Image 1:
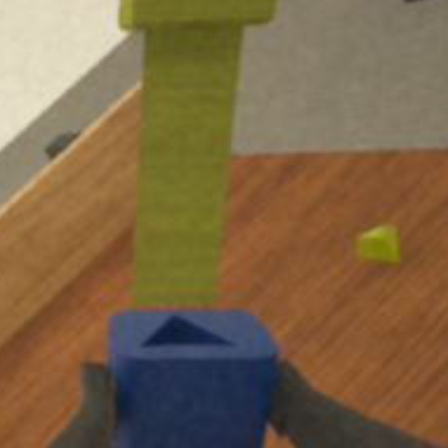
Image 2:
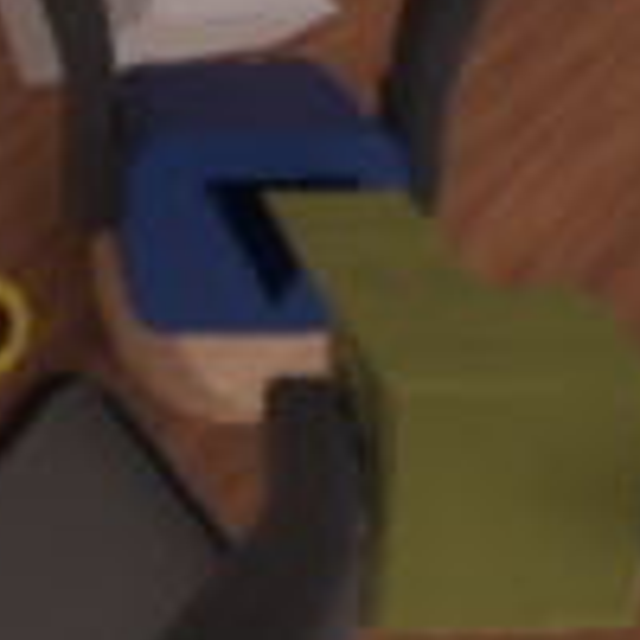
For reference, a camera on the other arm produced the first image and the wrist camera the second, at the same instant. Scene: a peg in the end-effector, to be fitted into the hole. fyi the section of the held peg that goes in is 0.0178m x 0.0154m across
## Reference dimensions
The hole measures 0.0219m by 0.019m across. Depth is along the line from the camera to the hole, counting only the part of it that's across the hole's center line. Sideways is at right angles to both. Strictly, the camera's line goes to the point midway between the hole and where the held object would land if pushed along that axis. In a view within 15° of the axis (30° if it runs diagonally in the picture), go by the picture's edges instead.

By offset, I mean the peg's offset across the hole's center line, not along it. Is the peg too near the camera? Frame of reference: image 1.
Yes

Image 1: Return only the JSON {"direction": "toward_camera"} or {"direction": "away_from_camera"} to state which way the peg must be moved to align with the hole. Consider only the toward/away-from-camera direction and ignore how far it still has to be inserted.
{"direction": "away_from_camera"}

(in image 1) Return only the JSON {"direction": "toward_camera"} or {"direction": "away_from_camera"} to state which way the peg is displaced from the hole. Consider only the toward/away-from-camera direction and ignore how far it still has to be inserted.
{"direction": "toward_camera"}

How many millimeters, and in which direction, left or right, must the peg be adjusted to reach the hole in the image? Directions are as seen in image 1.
3.9 mm, right

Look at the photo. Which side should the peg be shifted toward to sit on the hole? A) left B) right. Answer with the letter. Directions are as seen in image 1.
B

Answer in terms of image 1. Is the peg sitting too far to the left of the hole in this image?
Yes
